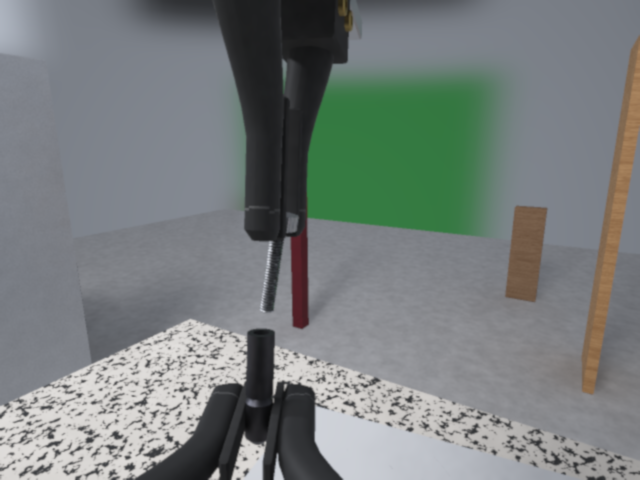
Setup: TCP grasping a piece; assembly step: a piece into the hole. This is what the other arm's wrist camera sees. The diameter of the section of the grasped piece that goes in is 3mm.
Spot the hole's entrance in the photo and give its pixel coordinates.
(261, 332)
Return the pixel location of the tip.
(266, 310)
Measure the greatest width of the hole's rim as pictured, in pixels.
16 px
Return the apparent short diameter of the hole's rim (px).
5 px
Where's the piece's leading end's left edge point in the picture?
(259, 309)
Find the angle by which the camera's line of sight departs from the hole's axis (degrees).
73 degrees
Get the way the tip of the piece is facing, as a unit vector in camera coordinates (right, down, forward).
[-0.16, 0.97, 0.21]
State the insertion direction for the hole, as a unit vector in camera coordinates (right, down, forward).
[-0.04, 1.00, 0.08]
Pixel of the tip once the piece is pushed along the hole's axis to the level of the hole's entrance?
(266, 333)
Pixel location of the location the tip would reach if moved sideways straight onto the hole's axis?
(261, 309)
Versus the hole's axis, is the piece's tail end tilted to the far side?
No
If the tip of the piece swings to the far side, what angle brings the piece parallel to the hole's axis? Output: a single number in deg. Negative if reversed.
-8
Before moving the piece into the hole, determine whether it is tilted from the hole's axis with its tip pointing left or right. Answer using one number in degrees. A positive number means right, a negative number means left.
-6
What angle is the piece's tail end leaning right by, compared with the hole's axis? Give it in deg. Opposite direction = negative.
6
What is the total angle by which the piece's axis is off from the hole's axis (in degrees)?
10 degrees
